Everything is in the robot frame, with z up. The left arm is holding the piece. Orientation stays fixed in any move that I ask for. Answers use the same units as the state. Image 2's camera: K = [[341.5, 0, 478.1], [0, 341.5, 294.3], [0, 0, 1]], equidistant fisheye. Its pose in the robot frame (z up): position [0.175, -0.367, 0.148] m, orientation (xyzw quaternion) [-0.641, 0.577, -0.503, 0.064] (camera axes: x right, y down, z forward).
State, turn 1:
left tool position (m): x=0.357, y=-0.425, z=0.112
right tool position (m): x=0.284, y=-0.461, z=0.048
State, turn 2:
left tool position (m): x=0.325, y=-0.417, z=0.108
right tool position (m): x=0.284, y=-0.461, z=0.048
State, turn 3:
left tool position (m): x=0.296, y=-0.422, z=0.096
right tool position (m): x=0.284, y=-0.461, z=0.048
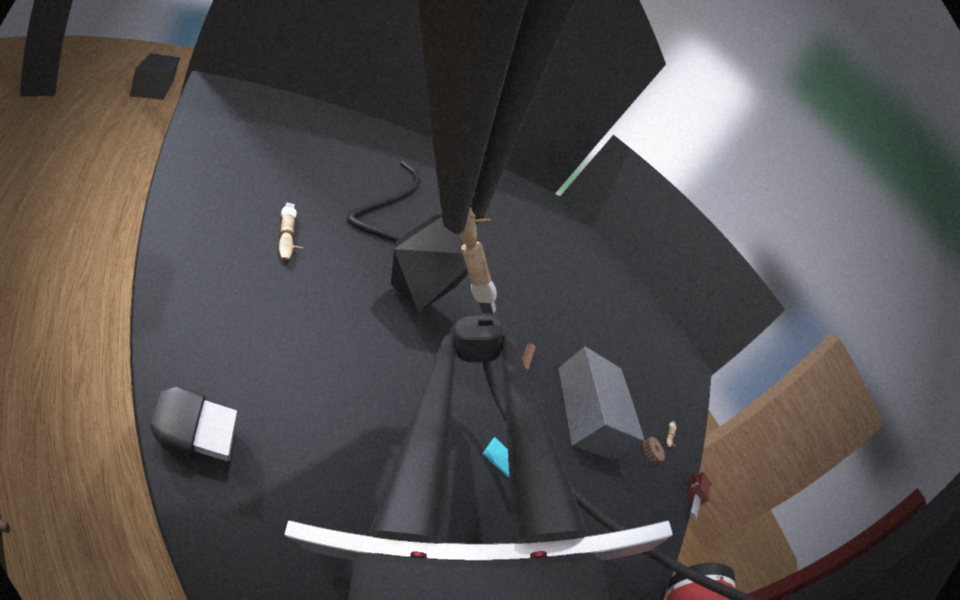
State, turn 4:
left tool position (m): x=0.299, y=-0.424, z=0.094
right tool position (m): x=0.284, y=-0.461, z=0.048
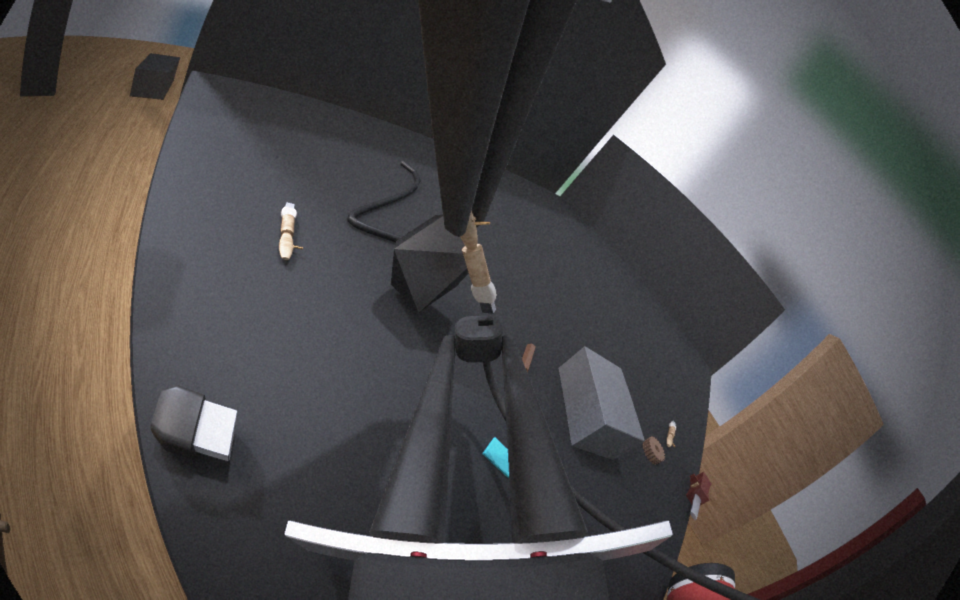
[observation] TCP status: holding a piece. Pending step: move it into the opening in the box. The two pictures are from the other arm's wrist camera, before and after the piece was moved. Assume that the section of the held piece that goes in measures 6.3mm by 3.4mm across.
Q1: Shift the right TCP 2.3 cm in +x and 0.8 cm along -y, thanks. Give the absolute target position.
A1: x=0.307, y=-0.469, z=0.048
